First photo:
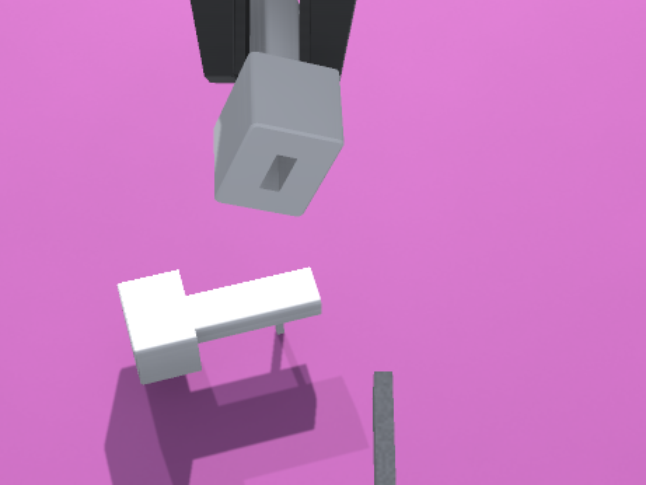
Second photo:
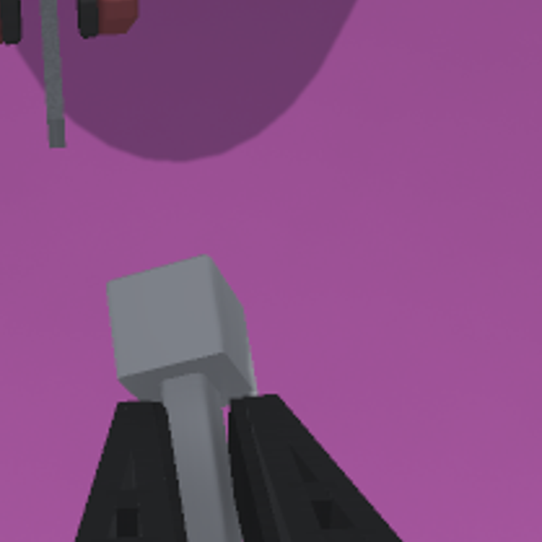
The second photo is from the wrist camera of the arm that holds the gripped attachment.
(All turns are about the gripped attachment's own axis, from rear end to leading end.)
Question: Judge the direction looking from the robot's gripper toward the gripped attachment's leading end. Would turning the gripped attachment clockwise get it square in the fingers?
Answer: yes
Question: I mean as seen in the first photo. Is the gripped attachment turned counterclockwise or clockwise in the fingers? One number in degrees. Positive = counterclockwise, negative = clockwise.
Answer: -20
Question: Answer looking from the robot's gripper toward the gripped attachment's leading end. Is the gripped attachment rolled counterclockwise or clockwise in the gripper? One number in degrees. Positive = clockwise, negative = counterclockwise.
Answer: -20
